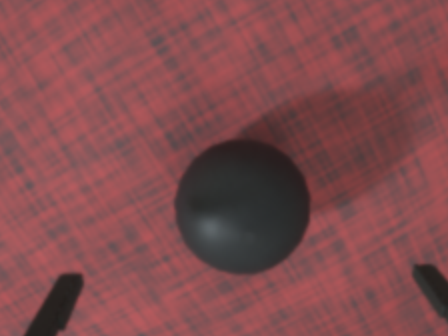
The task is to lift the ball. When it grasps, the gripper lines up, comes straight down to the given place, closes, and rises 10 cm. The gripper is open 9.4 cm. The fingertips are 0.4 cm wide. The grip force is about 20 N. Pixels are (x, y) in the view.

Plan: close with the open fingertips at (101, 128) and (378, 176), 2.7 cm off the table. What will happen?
It slips out as the fingers close.
